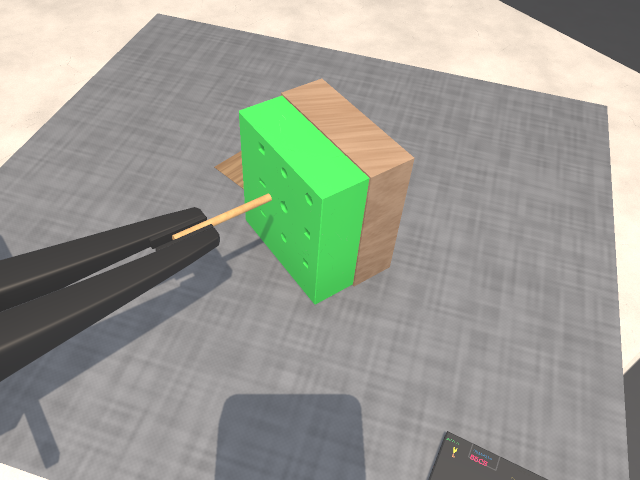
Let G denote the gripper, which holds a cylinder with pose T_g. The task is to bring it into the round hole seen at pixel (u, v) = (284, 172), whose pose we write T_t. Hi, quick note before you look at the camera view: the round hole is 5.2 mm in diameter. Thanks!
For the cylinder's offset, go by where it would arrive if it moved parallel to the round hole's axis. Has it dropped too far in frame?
Yes
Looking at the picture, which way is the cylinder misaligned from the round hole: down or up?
Down
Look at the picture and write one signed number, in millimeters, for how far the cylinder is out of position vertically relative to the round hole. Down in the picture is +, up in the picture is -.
+8.4 mm
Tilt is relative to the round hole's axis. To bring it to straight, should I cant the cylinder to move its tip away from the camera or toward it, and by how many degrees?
Tip toward the camera, 4°
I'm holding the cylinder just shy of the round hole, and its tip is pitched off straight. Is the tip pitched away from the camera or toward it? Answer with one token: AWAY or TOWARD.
AWAY
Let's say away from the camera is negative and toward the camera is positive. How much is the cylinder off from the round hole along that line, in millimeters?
-9.0 mm
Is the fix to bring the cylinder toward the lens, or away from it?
Toward the lens, 9.0 mm.
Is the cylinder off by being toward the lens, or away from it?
Away from the lens, 9.0 mm.
